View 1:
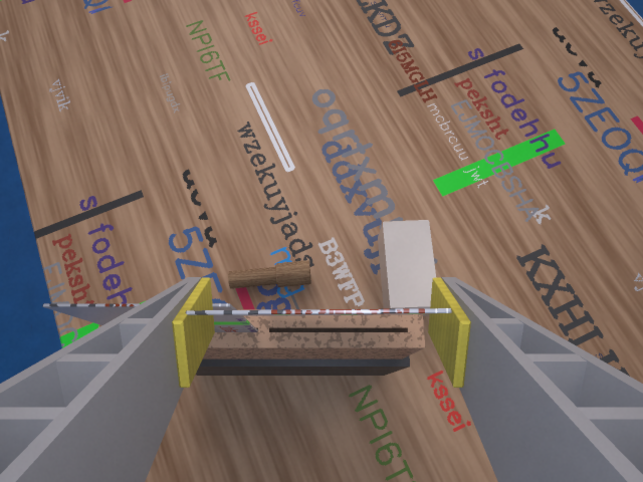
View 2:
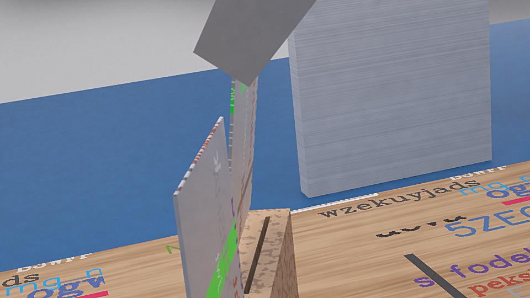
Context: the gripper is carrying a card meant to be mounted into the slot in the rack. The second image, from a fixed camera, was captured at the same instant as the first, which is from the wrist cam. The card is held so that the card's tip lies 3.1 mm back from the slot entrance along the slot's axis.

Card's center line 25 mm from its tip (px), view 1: (333, 313)
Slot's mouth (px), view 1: (338, 330)
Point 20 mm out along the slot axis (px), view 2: (251, 189)
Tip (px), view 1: (336, 314)
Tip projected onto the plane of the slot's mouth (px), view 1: (336, 315)
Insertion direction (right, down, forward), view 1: [0.01, 0.33, 0.94]
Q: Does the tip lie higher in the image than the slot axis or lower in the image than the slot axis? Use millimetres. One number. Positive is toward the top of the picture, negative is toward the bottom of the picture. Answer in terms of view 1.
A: 5.8
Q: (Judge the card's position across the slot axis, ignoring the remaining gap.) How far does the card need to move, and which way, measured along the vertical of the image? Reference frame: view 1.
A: 5.8 mm toward the bottom
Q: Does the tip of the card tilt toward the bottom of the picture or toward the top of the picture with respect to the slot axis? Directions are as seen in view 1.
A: Up
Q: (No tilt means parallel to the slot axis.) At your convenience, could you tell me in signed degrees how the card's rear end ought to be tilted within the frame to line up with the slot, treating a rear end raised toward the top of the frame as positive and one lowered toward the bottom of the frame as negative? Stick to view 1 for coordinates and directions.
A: +9.5°
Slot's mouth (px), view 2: (258, 251)
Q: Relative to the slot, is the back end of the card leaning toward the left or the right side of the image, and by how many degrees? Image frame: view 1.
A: Toward the left side, 4.3 degrees
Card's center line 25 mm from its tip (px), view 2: (241, 168)
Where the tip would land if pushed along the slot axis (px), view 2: (238, 253)
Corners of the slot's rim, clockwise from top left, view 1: (270, 328), (406, 327), (406, 332), (270, 332)
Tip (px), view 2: (237, 243)
